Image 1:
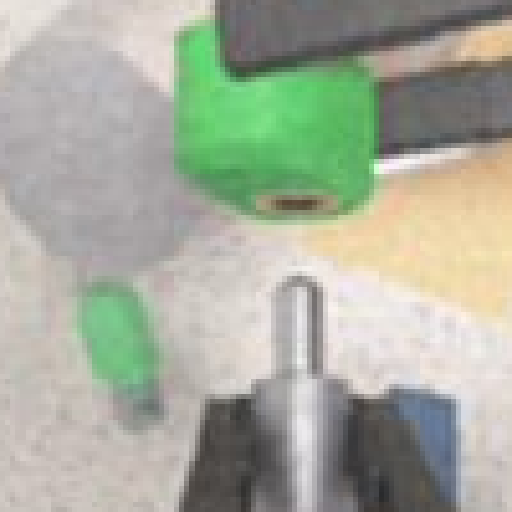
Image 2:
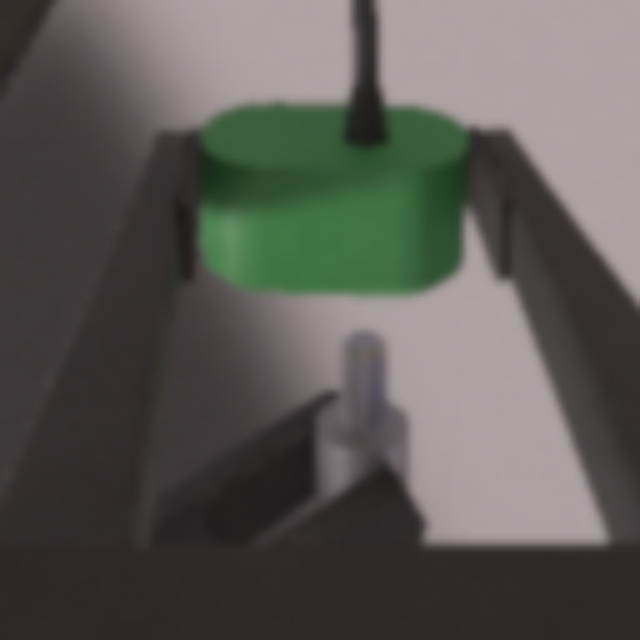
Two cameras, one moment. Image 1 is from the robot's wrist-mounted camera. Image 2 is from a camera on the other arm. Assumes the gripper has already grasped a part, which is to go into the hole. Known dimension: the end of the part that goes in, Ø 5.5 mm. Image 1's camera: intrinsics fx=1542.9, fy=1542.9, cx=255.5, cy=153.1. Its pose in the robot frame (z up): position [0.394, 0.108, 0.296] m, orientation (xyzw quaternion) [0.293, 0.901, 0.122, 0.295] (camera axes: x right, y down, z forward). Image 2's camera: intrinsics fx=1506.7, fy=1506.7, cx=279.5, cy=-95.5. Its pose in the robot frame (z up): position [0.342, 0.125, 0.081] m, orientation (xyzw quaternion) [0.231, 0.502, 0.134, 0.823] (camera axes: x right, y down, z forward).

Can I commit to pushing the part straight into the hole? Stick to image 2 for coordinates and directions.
Yes. It's lined up and straight, so slide it straight in.
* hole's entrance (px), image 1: (297, 202)
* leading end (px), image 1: (298, 280)
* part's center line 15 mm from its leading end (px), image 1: (300, 419)
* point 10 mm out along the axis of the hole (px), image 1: (298, 291)
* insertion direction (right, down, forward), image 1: [0.00, -0.96, 0.28]
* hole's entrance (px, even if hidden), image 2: (364, 270)
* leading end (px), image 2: (364, 339)
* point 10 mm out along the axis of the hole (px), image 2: (364, 348)
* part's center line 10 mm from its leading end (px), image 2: (363, 415)
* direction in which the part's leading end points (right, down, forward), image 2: [-0.01, -0.96, -0.28]
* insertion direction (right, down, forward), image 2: [-0.01, -0.96, -0.28]
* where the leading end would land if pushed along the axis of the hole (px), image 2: (364, 270)
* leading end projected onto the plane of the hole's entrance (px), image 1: (297, 202)

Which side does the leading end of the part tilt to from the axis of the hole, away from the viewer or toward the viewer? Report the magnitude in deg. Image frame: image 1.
0°
